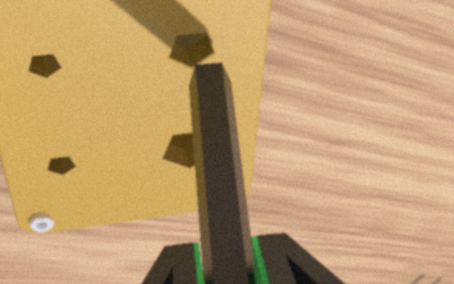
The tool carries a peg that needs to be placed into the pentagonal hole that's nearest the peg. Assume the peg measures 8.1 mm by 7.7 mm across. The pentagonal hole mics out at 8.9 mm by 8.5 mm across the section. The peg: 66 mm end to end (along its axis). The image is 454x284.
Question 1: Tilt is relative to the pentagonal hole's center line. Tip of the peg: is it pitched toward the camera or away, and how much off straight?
Away, 8°
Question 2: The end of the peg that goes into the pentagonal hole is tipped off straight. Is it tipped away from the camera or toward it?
away
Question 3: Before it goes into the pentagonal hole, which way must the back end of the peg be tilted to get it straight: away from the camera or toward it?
The back end must be tilted 8° away from the camera.
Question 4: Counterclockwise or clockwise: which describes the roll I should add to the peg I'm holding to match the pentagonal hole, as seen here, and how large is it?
Clockwise, 4°.
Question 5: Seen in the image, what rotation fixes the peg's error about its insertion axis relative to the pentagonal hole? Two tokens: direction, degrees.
clockwise 4
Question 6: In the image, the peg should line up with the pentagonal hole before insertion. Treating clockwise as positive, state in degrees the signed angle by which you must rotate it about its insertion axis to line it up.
+4°
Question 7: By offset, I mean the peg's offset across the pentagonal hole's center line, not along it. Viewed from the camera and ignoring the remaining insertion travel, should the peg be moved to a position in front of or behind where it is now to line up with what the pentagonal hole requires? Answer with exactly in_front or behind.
in_front
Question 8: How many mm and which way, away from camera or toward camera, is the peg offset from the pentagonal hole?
0.9 mm away from the camera.
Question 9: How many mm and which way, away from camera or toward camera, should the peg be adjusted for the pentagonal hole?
0.9 mm toward the camera.
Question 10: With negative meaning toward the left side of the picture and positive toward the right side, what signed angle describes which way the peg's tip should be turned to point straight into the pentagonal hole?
-6°
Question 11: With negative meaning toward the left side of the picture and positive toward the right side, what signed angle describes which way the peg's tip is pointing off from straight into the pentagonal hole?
+6°
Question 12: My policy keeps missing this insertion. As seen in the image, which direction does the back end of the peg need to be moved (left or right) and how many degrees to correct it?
Right, 6 degrees
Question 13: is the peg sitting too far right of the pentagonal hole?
yes
